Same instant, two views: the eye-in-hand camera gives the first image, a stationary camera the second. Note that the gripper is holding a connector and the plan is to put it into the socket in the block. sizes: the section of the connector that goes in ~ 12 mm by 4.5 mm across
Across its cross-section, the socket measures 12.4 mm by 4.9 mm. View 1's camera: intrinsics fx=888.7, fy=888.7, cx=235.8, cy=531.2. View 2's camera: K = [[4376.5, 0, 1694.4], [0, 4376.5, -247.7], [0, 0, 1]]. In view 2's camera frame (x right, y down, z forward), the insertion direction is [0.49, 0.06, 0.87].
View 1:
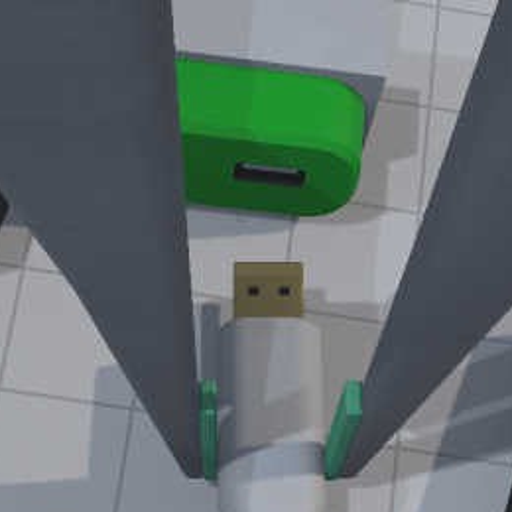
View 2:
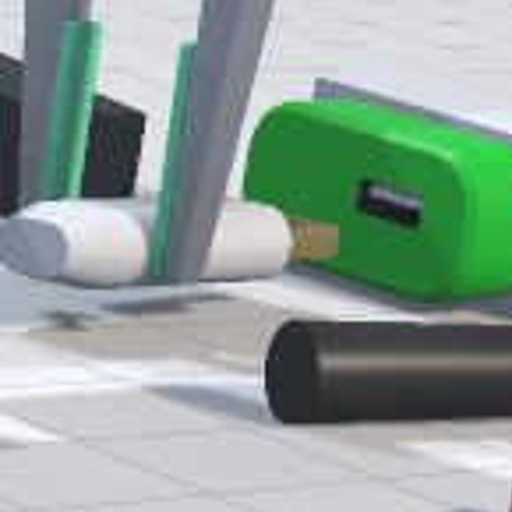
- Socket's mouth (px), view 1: (269, 175)
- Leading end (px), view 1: (267, 268)
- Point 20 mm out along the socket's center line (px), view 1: (259, 278)
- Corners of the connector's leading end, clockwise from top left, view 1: (233, 261), (302, 261), (300, 274), (233, 274)
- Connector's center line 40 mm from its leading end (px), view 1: (271, 485)
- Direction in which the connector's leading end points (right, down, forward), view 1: [-0.01, -0.97, 0.25]
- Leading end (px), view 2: (305, 235)
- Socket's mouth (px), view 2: (389, 204)
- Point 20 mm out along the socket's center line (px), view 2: (279, 208)
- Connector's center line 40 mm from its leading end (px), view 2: (88, 244)
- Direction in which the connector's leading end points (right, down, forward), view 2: [0.41, 0.07, 0.91]
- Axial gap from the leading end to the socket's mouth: 16 mm
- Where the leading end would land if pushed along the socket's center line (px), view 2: (392, 231)
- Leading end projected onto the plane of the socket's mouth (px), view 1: (274, 188)
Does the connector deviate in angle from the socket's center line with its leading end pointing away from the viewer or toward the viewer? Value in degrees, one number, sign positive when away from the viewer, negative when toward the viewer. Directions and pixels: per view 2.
5.4
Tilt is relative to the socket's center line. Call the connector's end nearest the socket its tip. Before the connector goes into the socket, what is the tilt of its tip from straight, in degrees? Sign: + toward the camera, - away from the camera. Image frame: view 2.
-5.4°
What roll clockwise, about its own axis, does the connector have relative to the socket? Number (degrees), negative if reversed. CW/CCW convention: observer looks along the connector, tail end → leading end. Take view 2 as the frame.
-3.3
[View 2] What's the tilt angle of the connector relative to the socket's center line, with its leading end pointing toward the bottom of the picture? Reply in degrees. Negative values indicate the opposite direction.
0.1
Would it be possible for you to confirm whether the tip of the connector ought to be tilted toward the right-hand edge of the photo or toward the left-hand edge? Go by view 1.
It ought to be tilted toward the right-hand edge.
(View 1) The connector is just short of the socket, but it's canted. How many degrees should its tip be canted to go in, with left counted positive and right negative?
-5.3°
